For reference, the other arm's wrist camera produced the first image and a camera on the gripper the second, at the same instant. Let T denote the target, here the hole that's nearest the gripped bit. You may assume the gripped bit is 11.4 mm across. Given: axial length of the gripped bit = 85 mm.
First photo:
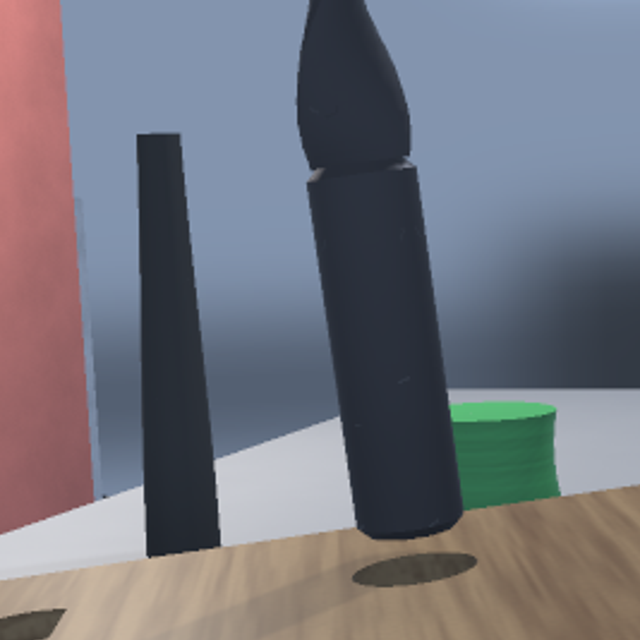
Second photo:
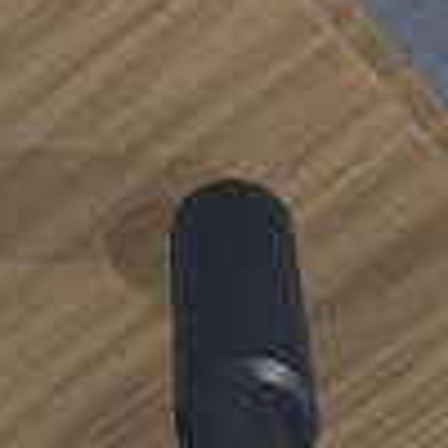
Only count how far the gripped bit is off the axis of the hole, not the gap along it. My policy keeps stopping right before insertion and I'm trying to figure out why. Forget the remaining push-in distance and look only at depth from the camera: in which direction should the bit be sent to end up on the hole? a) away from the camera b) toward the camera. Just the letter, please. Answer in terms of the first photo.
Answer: b

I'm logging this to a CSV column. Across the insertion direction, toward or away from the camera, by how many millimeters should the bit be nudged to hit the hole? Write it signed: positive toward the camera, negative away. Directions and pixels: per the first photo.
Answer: 6.8
